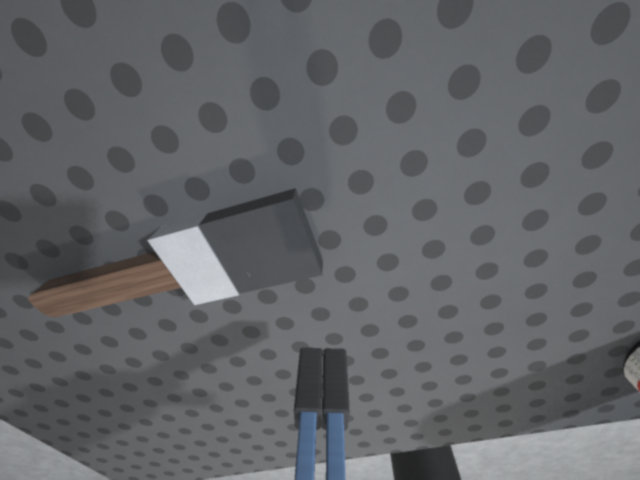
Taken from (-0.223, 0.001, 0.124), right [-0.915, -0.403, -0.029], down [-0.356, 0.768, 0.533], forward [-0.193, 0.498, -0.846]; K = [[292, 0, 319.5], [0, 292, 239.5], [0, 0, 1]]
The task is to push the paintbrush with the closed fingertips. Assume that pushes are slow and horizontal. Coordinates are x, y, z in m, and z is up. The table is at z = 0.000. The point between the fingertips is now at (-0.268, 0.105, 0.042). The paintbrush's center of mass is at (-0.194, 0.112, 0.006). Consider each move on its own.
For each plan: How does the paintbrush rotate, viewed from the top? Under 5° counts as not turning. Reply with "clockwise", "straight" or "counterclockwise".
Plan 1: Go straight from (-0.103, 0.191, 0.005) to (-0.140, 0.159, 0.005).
straight
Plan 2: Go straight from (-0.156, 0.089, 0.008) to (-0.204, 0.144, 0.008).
counterclockwise
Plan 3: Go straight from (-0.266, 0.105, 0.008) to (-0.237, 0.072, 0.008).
counterclockwise
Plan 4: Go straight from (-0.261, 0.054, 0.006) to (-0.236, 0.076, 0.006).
straight
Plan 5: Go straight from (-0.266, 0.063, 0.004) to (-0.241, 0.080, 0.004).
straight
